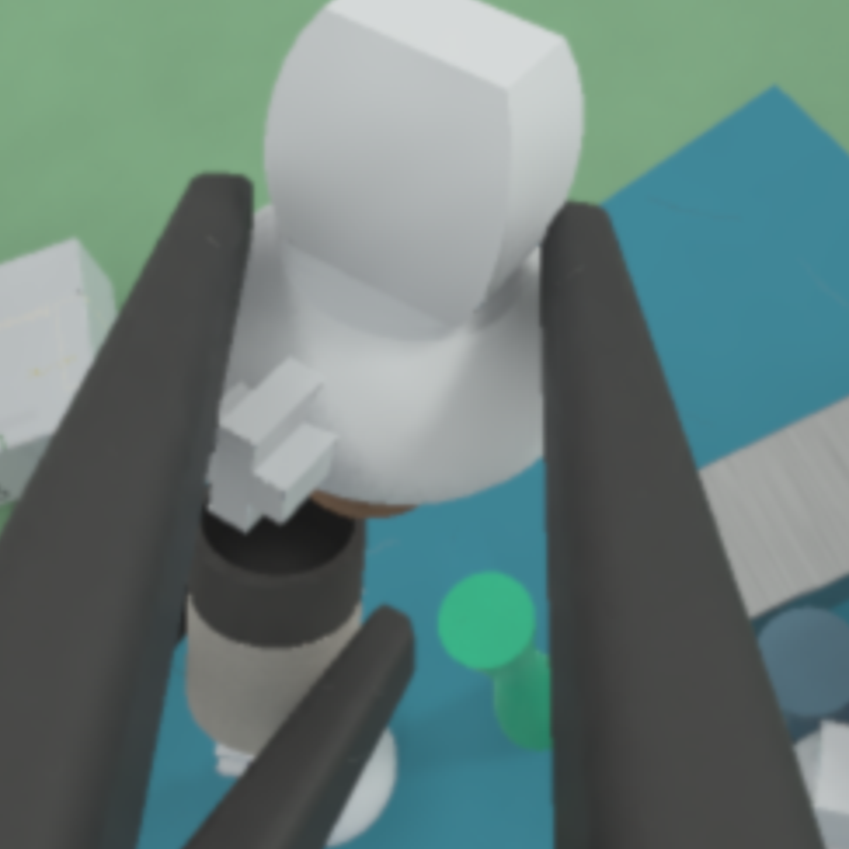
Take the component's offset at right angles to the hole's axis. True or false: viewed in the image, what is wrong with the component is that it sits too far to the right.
True
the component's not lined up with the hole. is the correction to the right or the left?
to the left
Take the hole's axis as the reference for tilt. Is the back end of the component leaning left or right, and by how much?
Right, 4°
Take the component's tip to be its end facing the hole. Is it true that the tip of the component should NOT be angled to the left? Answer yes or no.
yes
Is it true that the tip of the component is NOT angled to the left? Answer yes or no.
no
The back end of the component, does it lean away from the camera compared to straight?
No
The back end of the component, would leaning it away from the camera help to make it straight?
Yes
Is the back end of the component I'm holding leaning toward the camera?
Yes.
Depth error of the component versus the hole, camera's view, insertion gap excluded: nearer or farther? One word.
nearer
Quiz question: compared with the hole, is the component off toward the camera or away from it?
Toward it
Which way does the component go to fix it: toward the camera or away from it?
Away from the camera, 3.5 mm.
